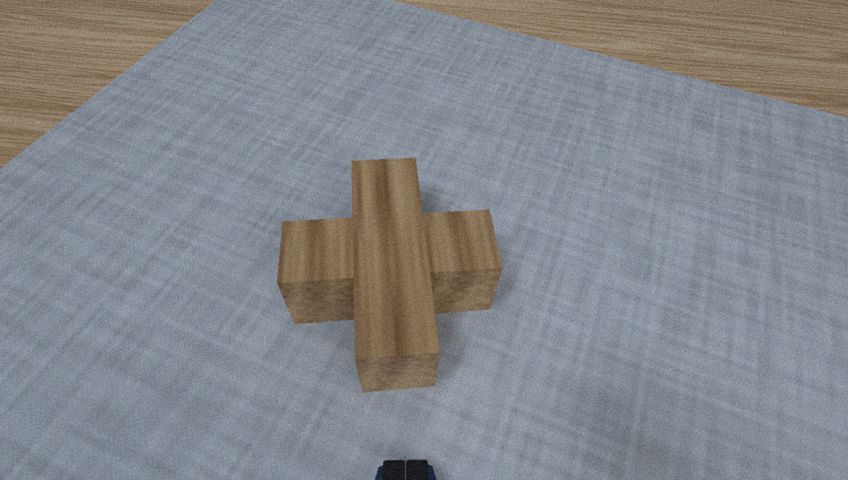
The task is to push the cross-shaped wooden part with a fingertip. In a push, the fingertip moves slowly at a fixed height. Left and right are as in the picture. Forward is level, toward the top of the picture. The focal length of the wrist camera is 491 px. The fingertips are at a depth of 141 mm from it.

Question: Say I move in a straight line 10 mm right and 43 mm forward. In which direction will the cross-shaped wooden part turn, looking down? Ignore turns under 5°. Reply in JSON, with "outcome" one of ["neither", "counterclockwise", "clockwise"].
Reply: {"outcome": "counterclockwise"}

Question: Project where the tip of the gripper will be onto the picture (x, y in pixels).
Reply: [439, 332]

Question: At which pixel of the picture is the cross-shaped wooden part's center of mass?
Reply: [390, 267]

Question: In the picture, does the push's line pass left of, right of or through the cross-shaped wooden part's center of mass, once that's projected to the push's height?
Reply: Right of it

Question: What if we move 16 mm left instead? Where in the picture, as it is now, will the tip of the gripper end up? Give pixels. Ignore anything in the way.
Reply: [348, 469]

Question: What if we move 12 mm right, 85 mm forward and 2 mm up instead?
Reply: [440, 229]
